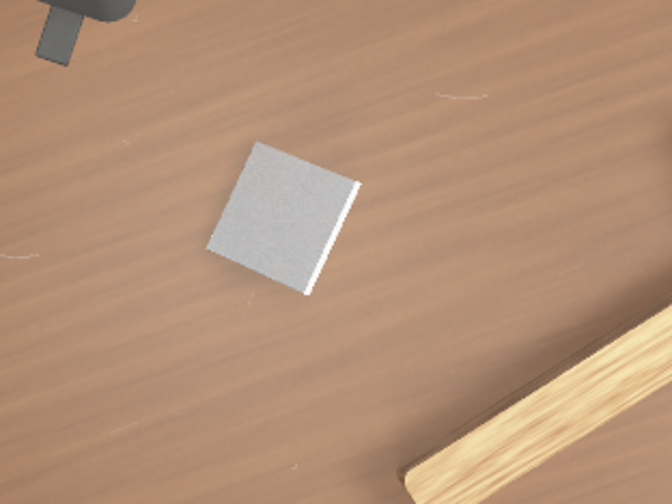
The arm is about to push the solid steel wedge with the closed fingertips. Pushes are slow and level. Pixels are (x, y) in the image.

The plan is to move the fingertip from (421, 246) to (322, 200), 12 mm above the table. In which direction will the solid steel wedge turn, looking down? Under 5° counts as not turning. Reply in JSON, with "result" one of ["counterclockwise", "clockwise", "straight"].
{"result": "counterclockwise"}
